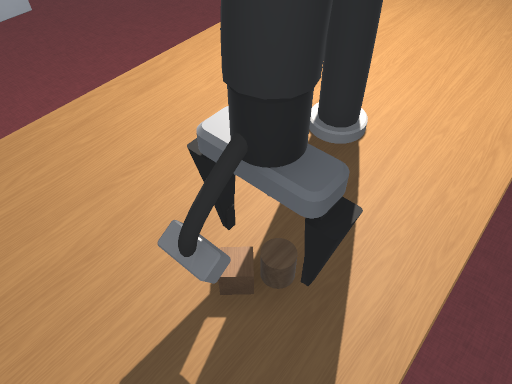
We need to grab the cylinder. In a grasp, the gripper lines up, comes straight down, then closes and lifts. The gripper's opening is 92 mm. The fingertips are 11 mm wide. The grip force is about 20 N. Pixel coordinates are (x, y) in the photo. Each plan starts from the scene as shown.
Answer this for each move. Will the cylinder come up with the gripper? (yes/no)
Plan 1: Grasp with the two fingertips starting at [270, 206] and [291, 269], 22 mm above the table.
no
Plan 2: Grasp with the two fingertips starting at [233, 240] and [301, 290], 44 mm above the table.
no
